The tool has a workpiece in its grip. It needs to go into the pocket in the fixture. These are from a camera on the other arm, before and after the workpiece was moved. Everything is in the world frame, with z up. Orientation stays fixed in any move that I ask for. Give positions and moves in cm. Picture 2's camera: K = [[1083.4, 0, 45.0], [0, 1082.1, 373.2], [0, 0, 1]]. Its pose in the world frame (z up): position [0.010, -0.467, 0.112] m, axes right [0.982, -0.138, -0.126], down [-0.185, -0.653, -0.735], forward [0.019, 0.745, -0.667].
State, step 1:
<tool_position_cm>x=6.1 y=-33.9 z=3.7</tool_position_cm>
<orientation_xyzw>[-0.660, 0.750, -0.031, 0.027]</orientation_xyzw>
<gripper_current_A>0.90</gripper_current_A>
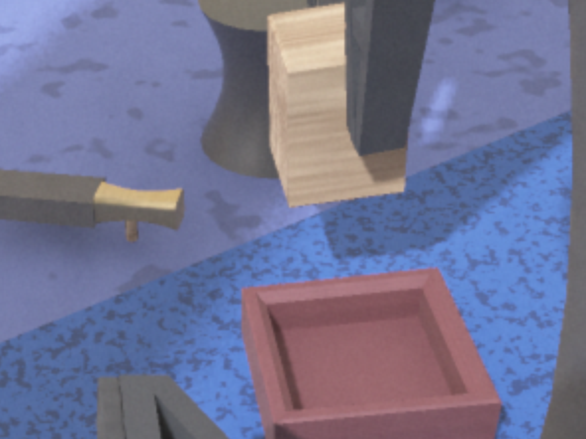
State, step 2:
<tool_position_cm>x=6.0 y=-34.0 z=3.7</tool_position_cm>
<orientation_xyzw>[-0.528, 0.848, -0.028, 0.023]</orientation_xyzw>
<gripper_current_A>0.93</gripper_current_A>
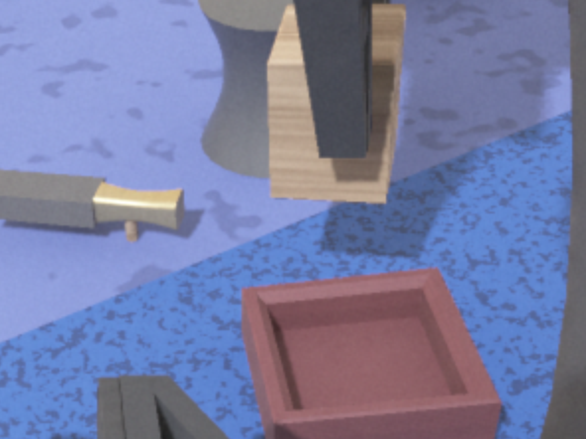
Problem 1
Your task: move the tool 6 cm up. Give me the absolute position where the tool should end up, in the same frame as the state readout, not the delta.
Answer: x=6.0 y=-34.0 z=9.7

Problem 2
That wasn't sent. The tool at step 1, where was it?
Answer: x=6.1 y=-33.9 z=3.7
